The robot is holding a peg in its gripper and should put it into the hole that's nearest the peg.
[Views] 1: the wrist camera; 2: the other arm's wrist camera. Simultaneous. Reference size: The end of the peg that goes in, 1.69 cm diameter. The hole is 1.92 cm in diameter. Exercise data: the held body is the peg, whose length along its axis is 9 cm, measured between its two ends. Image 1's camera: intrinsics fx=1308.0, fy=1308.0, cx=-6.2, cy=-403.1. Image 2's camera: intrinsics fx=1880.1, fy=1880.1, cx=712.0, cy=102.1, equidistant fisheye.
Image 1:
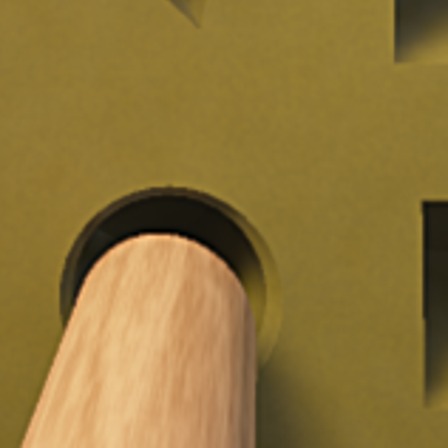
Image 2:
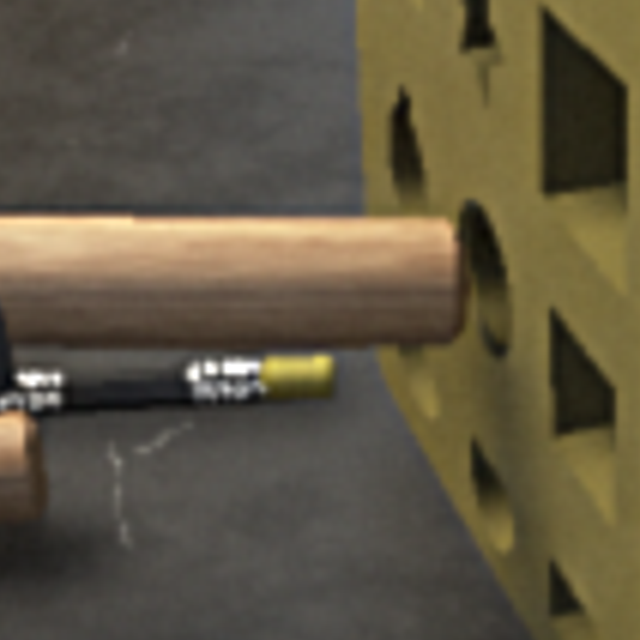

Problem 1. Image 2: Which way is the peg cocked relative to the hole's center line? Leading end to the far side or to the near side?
Near side
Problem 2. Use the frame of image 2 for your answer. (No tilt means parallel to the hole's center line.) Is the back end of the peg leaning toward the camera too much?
No
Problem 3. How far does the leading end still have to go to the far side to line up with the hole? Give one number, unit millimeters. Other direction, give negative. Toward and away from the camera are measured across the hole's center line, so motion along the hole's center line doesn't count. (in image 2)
-0.9
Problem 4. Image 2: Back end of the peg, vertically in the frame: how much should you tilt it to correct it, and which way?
10.6°, down
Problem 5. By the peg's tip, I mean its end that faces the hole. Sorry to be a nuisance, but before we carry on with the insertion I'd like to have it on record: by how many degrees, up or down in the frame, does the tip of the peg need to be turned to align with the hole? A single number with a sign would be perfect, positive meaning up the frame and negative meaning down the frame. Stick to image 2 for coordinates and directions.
+10.6°
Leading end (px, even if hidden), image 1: [166, 322]
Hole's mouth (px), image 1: [170, 300]
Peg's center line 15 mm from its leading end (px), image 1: [153, 389]
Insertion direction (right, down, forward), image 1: [0.03, 0.05, 1.00]
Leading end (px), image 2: [461, 284]
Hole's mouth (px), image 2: [483, 278]
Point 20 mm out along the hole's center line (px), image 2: [339, 306]
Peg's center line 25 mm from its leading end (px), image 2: [274, 284]
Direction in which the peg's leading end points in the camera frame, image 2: [0.95, 0.02, 0.30]
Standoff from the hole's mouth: 3.0 mm
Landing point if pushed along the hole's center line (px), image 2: [482, 280]
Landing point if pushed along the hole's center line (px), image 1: [163, 306]
